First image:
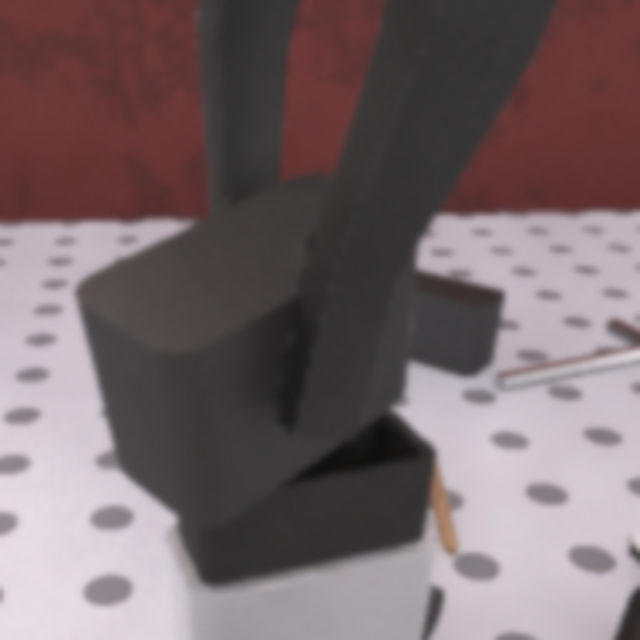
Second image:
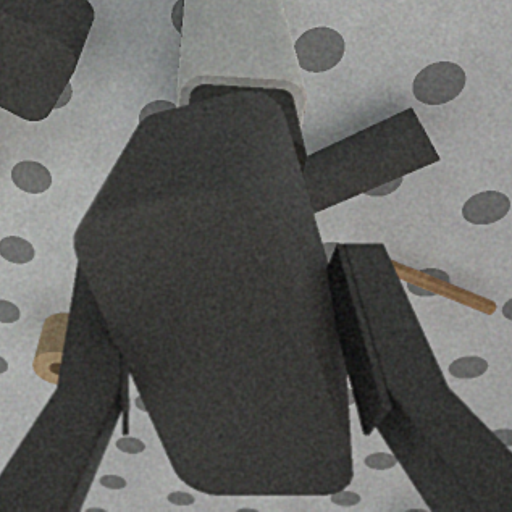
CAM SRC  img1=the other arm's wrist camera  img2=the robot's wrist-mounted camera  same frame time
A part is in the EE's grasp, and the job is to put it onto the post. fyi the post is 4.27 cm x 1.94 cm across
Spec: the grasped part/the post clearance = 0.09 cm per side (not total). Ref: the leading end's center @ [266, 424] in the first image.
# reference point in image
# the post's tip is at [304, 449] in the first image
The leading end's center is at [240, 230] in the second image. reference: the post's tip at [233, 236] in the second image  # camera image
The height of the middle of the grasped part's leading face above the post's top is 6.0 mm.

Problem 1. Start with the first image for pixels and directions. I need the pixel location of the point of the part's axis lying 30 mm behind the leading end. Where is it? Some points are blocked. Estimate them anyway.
[254, 252]
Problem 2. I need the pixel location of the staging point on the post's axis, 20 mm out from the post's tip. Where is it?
[309, 337]
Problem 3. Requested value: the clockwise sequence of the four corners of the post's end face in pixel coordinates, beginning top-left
[168, 442], [391, 406], [443, 457], [199, 502]
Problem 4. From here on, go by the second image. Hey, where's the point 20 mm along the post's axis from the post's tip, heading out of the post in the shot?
[238, 325]
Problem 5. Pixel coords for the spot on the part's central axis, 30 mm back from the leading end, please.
[217, 362]
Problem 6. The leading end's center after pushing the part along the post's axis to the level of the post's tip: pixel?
[239, 207]
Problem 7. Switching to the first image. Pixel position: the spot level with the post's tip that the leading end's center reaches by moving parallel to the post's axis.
[266, 456]
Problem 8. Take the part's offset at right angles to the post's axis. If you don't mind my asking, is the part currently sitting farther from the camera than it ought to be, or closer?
closer
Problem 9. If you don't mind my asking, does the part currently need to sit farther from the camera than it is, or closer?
farther
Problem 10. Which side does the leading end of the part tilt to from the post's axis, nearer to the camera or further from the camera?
Further
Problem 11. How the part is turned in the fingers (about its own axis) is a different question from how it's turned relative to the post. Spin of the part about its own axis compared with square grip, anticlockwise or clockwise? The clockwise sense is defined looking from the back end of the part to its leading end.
Anticlockwise
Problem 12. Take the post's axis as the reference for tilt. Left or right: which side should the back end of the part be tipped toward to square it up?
Right
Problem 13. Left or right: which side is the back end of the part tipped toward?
Left
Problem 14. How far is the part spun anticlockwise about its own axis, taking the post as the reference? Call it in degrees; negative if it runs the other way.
23
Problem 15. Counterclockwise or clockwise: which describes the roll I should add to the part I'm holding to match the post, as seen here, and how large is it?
Clockwise, 23°.
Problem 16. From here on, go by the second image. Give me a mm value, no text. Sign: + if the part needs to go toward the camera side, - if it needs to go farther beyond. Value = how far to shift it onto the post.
-6.8
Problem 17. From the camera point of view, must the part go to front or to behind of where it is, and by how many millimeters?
To behind, 6.8 mm
